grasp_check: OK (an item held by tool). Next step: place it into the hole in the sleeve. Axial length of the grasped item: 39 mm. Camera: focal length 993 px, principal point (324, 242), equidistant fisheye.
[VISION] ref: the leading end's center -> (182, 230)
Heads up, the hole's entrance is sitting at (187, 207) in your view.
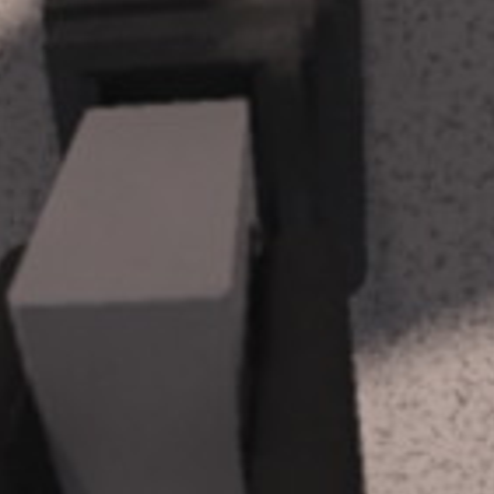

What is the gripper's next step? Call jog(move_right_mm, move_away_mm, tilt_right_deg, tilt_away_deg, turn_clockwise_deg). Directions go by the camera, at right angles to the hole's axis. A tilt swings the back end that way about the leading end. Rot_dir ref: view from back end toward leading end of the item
jog(0.1, 0.2, 0, 0, 0)
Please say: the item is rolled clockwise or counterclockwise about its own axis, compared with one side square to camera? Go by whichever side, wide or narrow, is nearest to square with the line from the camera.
Counterclockwise
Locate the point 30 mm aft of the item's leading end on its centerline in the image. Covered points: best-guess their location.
(156, 386)
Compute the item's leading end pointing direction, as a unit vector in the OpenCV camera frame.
[-0.03, -0.51, 0.86]
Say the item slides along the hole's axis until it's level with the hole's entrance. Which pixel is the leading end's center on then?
(186, 205)
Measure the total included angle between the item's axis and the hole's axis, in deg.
0 deg
